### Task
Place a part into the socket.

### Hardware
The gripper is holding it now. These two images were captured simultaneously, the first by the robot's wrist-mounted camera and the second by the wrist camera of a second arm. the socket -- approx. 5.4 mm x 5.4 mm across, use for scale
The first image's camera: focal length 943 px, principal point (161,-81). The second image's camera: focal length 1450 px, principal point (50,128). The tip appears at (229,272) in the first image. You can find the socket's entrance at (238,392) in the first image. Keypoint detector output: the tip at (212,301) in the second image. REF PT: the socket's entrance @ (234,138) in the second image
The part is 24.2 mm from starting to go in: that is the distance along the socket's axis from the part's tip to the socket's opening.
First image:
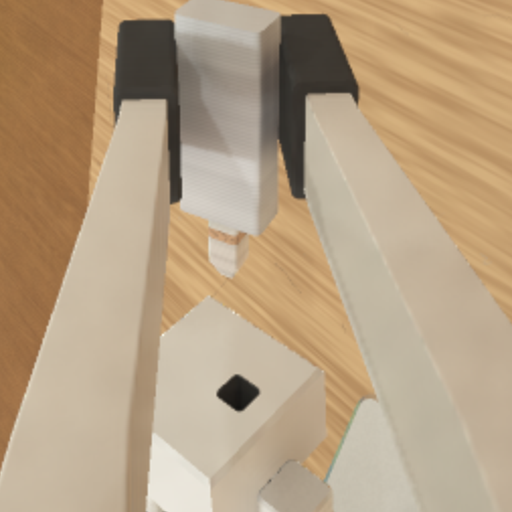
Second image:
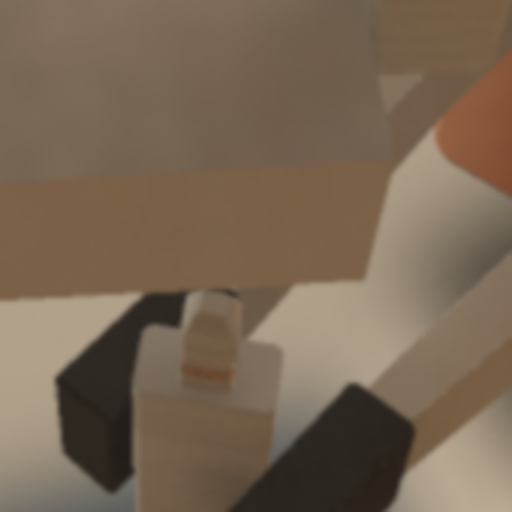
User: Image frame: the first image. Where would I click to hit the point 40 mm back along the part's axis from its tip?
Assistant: (227,38)
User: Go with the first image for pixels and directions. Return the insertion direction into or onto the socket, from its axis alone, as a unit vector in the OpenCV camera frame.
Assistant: [0.09, 0.92, 0.38]
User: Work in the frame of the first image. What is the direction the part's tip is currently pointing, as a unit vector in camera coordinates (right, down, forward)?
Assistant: [0.03, 0.94, 0.33]
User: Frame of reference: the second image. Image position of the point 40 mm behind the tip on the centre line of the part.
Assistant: (201,499)
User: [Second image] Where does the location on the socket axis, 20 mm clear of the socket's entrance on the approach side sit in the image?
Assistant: (222,269)
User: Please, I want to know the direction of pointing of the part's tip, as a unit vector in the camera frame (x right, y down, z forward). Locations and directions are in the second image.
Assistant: [-0.05, -0.63, -0.77]
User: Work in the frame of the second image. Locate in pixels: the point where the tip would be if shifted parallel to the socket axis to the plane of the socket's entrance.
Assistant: (224,148)
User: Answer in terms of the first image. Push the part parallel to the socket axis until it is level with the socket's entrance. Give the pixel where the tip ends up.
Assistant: (238,386)
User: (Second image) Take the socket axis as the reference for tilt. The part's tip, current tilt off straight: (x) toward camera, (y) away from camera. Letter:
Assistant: y
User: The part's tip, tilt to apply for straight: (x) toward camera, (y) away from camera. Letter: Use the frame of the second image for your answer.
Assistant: x
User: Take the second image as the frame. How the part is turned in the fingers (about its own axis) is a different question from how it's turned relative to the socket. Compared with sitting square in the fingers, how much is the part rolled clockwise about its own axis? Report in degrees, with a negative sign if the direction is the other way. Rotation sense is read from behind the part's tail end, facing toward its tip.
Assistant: 32
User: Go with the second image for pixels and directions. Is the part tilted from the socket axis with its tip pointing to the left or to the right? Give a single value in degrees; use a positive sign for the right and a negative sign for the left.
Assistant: -1
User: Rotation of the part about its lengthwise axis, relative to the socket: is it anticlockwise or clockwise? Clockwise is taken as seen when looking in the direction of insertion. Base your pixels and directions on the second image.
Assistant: Anticlockwise
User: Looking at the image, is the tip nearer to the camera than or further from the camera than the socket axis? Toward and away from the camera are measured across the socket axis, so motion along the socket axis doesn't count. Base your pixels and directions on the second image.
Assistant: Nearer
